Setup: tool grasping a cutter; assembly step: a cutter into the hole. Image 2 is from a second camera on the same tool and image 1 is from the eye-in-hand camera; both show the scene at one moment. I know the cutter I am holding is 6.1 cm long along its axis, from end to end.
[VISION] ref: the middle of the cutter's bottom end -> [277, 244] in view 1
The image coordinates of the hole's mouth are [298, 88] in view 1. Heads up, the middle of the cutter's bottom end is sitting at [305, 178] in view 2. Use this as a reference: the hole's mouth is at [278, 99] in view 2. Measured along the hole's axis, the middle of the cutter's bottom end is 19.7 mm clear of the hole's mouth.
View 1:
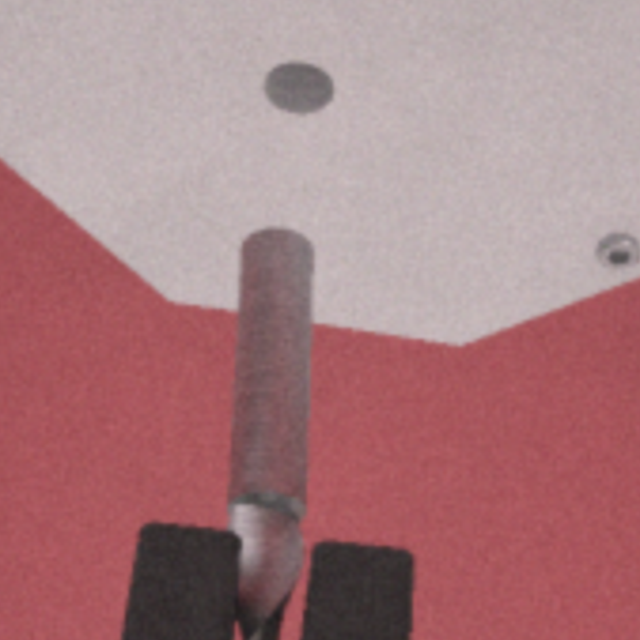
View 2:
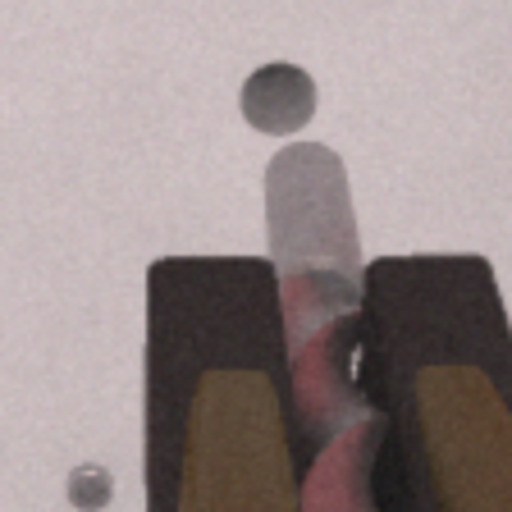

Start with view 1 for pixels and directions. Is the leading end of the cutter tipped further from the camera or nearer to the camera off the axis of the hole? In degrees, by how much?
5 degrees nearer
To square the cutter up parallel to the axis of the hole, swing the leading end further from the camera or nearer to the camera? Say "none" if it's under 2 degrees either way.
further
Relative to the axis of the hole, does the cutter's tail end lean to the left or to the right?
right
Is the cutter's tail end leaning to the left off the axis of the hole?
no
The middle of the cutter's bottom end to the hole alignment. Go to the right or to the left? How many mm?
0.4 mm right
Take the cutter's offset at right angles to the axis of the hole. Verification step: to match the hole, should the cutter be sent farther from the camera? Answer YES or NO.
NO
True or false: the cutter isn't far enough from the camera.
False
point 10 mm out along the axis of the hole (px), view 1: [290, 161]
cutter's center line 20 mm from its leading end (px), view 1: [269, 439]
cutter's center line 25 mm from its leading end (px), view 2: [319, 293]
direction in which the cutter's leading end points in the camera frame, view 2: [0.06, -0.21, 0.98]
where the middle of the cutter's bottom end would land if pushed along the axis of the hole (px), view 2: [283, 91]
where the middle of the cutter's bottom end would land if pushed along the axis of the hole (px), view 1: [294, 93]
